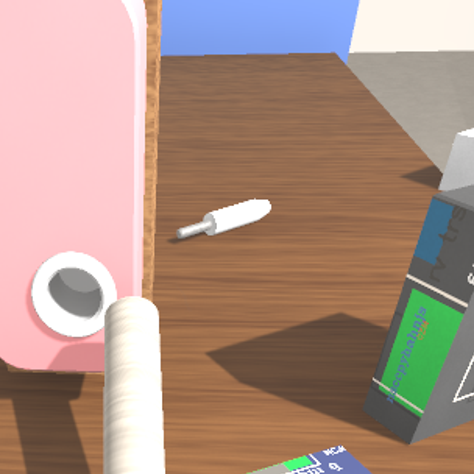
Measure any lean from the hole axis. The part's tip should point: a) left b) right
b
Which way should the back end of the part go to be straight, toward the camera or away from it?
Toward the camera, by 17°.
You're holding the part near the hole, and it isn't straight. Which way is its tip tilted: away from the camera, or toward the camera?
toward
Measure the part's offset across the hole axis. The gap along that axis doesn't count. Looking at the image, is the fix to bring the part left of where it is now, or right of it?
The fix is to bring it left.
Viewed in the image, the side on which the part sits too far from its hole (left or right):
Right
